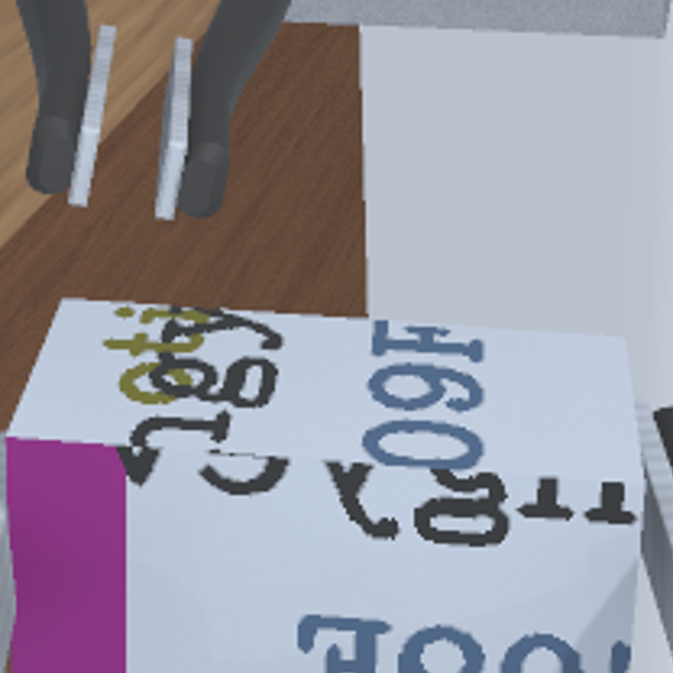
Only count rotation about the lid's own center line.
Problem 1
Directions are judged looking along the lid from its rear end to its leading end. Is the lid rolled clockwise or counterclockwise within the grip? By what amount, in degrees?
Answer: clockwise, 4°

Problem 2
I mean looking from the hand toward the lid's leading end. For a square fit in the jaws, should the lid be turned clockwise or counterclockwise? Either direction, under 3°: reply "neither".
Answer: counterclockwise

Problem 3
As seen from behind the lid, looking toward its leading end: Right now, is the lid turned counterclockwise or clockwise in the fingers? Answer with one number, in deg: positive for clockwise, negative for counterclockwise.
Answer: 4
